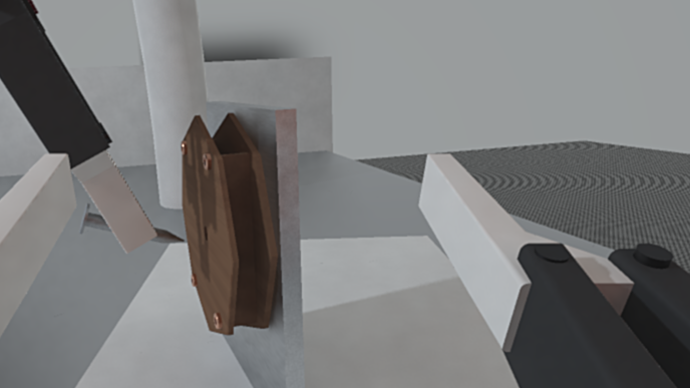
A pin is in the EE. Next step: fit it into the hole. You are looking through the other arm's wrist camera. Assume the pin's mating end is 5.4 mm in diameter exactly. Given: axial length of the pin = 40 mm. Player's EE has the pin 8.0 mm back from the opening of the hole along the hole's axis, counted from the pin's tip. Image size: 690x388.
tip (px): (183, 241)
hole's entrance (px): (205, 233)
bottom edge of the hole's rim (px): (206, 240)
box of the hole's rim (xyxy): [204, 225, 207, 240]
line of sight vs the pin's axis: 76 degrees
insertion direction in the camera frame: [0.95, -0.11, 0.28]
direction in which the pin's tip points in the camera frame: [0.91, 0.25, 0.33]
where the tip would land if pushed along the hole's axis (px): (203, 238)
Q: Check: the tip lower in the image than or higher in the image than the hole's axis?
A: lower
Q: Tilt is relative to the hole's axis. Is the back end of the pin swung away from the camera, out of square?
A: No
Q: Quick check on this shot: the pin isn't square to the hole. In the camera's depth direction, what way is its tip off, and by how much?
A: Away from the camera, 6°
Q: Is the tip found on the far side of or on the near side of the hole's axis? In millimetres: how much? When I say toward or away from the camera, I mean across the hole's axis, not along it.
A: far side, 6.3 mm
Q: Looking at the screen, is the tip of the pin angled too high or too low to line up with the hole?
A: Too low
